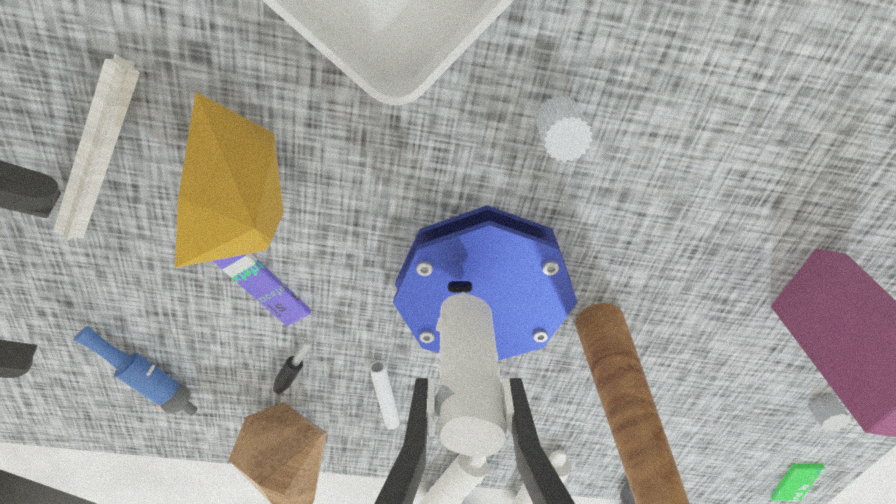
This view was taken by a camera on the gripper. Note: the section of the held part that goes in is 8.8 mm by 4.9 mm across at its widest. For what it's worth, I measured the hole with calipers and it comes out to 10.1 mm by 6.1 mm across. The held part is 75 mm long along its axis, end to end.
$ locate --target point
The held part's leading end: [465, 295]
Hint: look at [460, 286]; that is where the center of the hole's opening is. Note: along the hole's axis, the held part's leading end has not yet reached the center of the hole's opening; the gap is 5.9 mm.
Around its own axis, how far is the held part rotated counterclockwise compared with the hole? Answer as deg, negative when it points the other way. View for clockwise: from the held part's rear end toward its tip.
-22

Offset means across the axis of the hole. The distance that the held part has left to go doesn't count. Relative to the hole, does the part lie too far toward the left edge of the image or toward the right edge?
It lies too far toward the right edge.
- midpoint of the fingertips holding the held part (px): [468, 390]

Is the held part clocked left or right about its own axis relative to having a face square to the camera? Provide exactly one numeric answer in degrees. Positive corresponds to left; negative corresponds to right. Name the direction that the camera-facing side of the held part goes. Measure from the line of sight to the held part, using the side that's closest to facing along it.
-25
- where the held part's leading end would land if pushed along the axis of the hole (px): [465, 286]
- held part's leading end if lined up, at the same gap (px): [460, 296]
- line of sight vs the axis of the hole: 40°

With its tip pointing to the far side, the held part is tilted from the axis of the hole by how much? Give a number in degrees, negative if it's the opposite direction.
+8

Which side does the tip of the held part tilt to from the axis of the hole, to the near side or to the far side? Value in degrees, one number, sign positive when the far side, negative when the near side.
+8

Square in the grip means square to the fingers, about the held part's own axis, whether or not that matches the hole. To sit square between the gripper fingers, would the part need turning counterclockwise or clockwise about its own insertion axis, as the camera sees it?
Counterclockwise

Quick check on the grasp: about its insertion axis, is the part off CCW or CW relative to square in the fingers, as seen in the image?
CW
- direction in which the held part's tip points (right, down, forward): [0.00, -0.48, 0.88]
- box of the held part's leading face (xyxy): [460, 292, 471, 299]

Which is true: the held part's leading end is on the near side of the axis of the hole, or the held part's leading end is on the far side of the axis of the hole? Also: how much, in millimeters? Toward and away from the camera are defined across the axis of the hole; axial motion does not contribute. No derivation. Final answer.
0.0 mm

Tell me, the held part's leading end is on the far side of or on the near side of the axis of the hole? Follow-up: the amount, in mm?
0.0 mm
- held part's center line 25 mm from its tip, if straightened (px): [467, 339]
